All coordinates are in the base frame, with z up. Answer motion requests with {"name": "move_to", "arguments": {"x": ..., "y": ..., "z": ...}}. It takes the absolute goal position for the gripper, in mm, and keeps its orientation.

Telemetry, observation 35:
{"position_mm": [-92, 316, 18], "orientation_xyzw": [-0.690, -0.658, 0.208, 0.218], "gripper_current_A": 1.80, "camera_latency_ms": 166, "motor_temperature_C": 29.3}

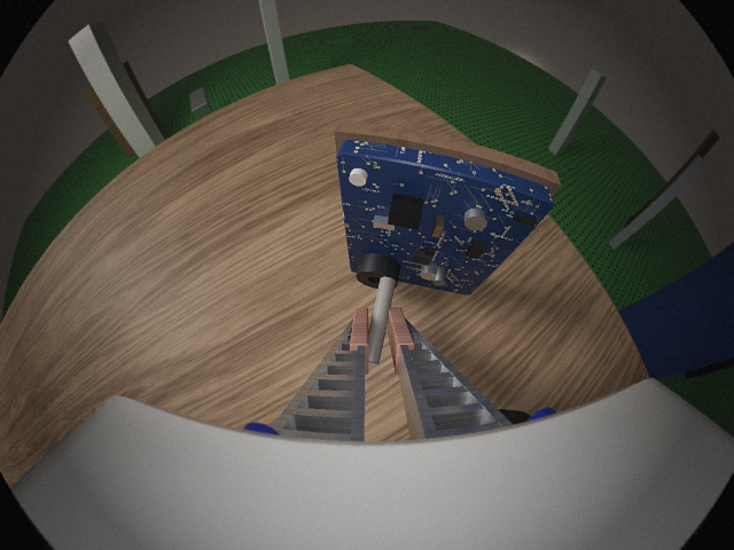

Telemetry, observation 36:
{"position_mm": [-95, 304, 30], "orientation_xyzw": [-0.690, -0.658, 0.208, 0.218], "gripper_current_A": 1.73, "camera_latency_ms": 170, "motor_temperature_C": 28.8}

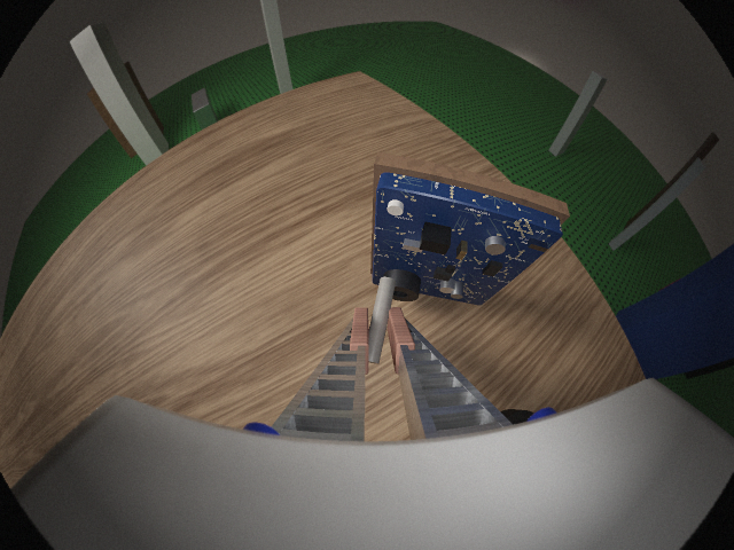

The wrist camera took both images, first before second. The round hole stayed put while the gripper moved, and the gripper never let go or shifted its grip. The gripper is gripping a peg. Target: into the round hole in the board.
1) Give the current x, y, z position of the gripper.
[-95, 304, 30]

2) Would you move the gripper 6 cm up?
{"name": "move_to", "arguments": {"x": -95, "y": 304, "z": 90}}

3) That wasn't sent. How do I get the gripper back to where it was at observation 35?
{"name": "move_to", "arguments": {"x": -92, "y": 316, "z": 18}}
